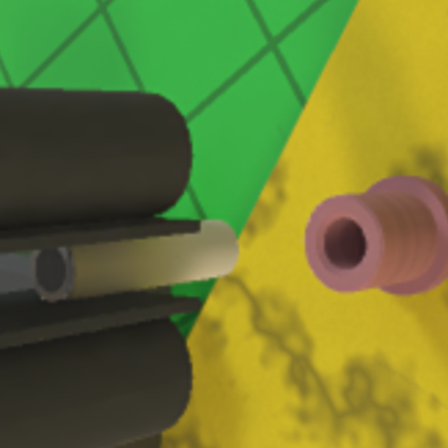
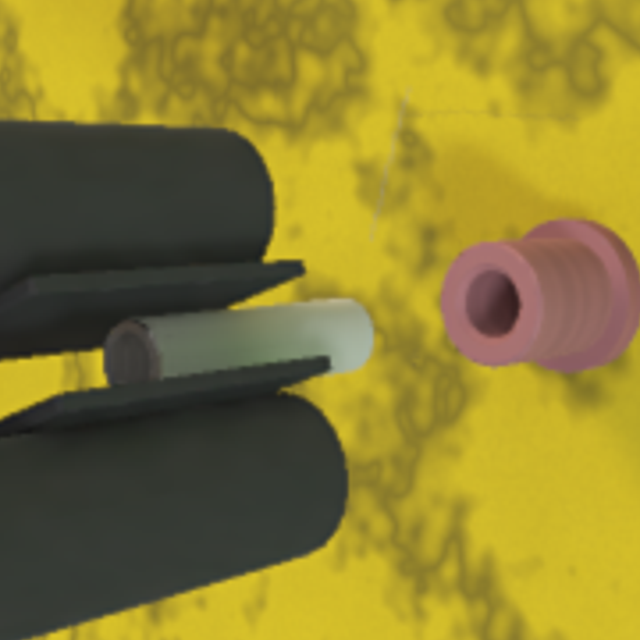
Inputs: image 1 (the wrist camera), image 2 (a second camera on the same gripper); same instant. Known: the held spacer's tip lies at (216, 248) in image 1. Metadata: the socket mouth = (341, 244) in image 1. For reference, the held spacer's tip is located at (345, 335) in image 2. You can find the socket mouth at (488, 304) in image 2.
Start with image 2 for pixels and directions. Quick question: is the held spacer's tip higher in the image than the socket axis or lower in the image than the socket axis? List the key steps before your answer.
Tip at (345, 335), socket at (488, 304)
Gap along the axis ≈ 23.8 mm
Pushed straight in, it lands at (499, 315)
Its miss has a component of 12.0 px toward the bottom of the picture
Scale that way ≈ 9.66 px/mm
Offset = 12.0 / 9.66 = 1.2 mm
Answer: lower
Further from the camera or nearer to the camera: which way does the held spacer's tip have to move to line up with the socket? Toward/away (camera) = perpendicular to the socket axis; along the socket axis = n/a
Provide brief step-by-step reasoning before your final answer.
Image 2: tip at (345, 335), socket at (488, 304)
Image 1: tip at (216, 248), socket at (341, 244)
Let g be the gap along the axis, d the offset away from image 2's camera, and s the offset downward in image 2
s ≈ 1.2 mm
In image 2 it looks 13.2 mm out along the axis: 0.59 g + 0.81 d - 0.01 s = 13.2
In image 1 it looks 14.5 mm out along the axis: 0.59 g - 0.76 d - 0.29 s = 14.5
Solving: g = 23.8 mm, d = -1.0 mm
Answer: further
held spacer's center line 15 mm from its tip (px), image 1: (122, 260)
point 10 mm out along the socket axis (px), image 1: (295, 250)
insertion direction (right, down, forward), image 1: [0.54, 0.00, 0.84]
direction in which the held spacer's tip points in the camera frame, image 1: [0.54, 0.00, 0.84]
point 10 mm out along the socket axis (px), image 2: (428, 311)
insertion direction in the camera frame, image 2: [0.54, 0.00, 0.84]
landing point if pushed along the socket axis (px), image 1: (335, 232)
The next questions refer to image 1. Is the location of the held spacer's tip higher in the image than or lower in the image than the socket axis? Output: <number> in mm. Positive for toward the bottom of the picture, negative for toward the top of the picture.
-1.6
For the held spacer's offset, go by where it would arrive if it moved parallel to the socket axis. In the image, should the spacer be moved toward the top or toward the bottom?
Bottom
